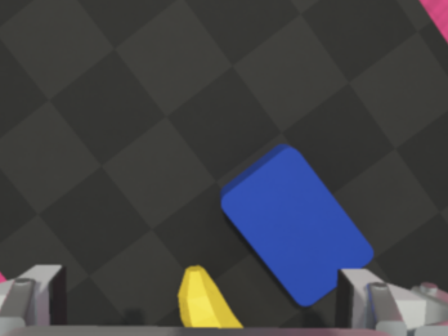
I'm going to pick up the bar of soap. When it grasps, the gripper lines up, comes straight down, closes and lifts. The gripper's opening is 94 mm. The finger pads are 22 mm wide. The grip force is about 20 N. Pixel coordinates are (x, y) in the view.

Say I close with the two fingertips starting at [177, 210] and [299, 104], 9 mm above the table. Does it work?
No
